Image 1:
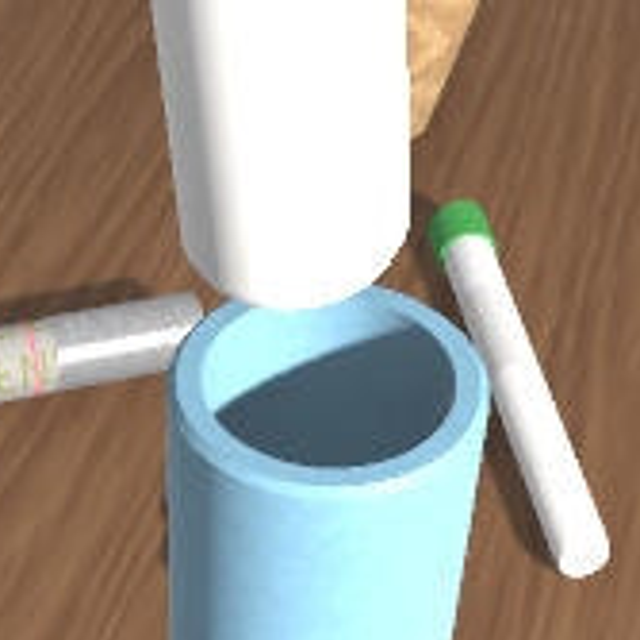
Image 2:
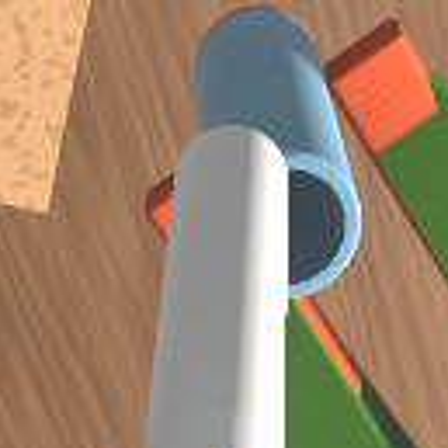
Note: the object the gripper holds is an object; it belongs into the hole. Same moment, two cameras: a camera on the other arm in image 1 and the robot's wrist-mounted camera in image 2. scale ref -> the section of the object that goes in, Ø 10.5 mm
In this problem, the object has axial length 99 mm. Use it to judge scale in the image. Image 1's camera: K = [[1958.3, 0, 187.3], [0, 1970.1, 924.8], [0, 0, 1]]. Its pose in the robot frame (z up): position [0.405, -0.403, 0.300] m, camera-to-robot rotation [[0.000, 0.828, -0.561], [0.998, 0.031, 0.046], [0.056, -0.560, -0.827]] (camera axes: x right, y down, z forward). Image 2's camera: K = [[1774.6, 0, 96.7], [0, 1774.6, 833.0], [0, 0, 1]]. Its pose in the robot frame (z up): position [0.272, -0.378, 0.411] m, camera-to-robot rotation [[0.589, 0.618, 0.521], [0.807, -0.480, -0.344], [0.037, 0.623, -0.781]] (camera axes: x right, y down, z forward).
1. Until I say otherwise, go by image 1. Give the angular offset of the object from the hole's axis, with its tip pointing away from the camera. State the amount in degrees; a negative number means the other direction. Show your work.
If it were straight, the object would be seen about 53° from end-on
It's seen about 52° from end-on
Its tail end leans 53 - 52 = 1° closer to the camera, so its tip points farther from the camera
So: +1
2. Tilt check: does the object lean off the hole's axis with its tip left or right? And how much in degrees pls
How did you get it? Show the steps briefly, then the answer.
Tip at (295, 240)
10 mm back along its center line: (281, 41)
If it were straight, that would be at (306, 37)
The difference has a component of 24.6 px left
At about 23.81 px/mm, that's 24.6 / 23.81 = 1.0 mm
Its tail end leans asin(1.0 / 10) = 6° that way, so its tip points right
So: 6° right
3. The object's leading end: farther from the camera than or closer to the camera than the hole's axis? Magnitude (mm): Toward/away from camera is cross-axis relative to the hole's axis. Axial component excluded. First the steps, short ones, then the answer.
Image 1: tip at (295, 240), hole at (328, 378)
Image 2: tip at (230, 175), hole at (286, 228)
Let g be the gap along the axis, d the offset away from image 1's camera, and s the offset to the right in image 1
s ≈ -1.9 mm
In image 1 it looks 6.0 mm out along the axis: 0.76 g + 0.65 d + 0.01 s = 6.0
In image 2 it looks -5.8 mm out along the axis: 0.38 g - 0.88 d - 0.28 s = -5.8
Solving: g = 1.3 mm, d = 7.8 mm
So: 7.8 mm farther
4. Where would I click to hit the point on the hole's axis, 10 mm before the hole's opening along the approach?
(343, 181)
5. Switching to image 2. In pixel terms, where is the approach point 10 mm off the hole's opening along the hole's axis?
(294, 271)
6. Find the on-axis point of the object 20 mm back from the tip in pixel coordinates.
(224, 279)
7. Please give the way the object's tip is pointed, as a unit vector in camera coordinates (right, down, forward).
[0.08, -0.70, 0.71]
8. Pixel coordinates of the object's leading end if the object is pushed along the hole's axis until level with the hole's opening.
(230, 170)
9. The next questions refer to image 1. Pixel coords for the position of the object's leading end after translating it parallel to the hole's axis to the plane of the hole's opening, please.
(294, 265)
